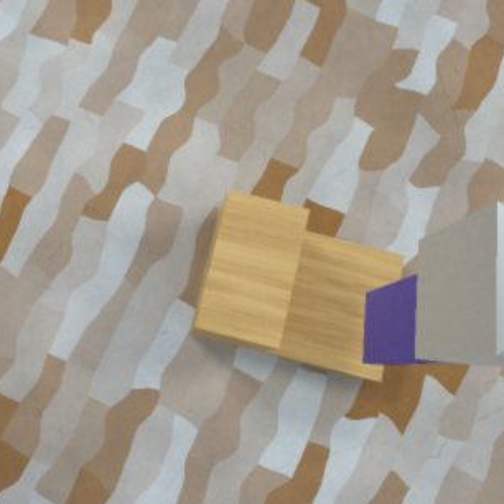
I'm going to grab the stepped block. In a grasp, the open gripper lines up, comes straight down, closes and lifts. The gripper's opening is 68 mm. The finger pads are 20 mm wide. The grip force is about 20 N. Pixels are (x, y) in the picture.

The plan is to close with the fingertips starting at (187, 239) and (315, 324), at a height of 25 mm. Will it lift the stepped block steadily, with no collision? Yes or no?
Yes
